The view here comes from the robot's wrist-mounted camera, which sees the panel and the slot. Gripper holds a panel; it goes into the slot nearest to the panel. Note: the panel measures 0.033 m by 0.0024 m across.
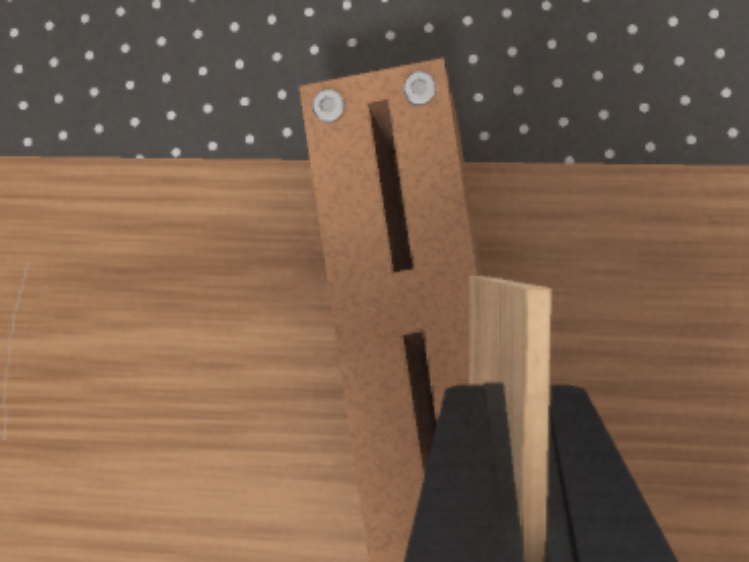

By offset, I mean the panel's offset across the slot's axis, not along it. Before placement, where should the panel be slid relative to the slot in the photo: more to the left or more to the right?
It should be slid more to the left.
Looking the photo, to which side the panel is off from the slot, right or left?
Right
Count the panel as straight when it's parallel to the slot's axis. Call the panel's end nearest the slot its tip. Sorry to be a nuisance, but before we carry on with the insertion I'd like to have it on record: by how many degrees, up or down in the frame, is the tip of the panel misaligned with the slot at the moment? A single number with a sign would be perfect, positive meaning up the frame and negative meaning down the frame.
+11°
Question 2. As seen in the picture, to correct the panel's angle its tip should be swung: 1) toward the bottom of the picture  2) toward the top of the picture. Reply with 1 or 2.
1
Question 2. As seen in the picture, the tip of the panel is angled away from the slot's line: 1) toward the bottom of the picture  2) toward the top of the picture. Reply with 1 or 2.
2
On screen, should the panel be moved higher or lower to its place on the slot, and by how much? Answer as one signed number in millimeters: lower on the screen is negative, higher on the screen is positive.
-8.3 mm
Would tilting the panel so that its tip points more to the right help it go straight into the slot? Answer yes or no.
yes
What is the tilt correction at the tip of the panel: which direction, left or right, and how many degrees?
Right, 7°
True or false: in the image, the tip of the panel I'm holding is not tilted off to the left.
False
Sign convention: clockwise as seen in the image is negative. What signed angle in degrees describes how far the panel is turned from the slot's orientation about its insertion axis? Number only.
-9
